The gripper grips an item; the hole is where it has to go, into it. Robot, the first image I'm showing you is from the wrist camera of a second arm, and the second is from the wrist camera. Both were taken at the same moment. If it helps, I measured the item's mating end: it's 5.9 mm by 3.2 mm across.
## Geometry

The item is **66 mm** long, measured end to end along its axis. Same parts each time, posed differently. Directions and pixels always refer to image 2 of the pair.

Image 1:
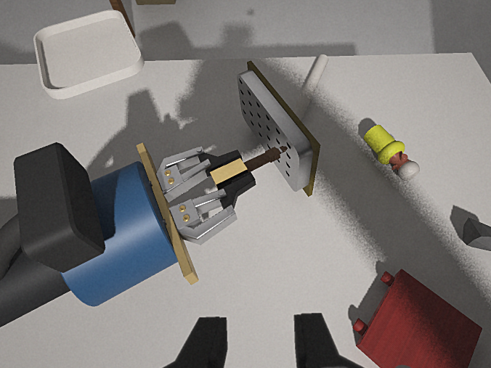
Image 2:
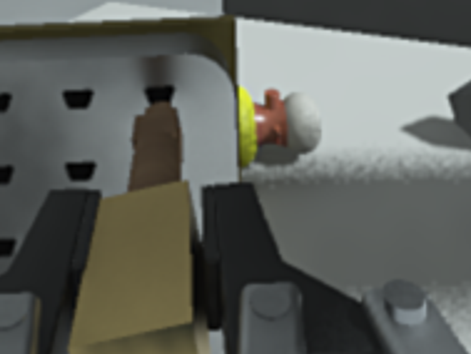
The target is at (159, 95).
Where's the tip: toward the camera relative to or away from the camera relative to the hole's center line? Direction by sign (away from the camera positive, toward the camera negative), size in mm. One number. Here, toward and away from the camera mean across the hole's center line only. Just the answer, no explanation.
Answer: +1.4
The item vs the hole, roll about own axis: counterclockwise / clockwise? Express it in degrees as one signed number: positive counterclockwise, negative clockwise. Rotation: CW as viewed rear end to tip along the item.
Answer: +10
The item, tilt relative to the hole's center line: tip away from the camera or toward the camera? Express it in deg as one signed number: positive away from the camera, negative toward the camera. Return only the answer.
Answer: -1

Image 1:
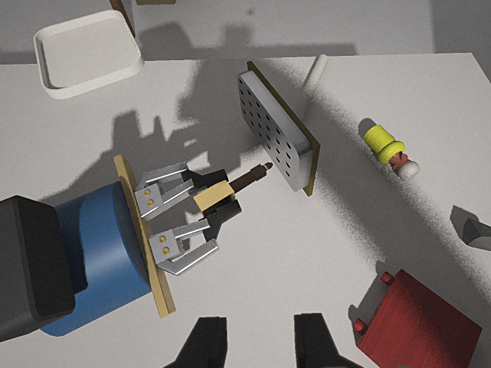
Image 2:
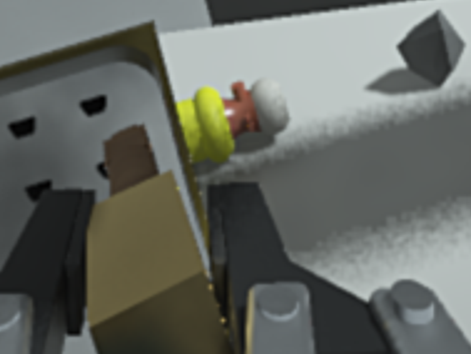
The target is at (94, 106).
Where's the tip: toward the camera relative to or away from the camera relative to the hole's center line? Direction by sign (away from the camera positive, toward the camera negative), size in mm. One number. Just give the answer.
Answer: -3.6
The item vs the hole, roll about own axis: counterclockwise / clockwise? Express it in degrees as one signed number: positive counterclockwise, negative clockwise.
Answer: +4
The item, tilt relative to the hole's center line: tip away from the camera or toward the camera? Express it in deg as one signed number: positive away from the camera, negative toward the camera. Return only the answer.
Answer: +4

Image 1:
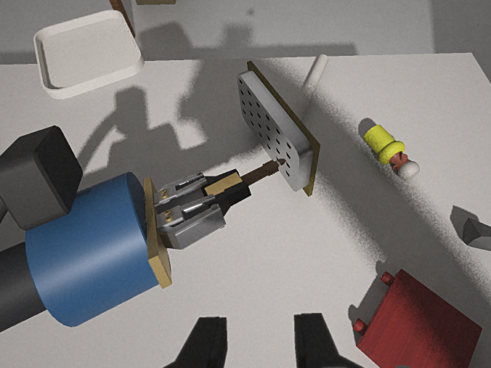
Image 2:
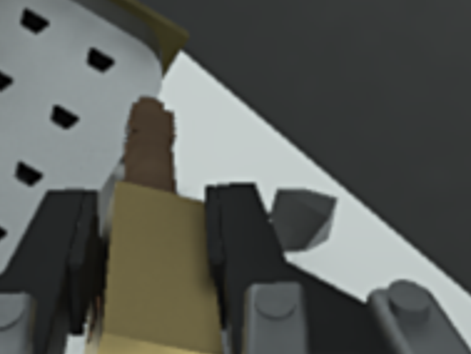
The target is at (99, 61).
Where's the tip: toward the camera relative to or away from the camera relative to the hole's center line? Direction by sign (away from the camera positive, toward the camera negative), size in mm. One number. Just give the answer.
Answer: +2.8
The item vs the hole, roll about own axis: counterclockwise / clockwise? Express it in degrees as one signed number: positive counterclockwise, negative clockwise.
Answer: +17
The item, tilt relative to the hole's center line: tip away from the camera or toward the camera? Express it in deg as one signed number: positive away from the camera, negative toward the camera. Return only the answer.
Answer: 0
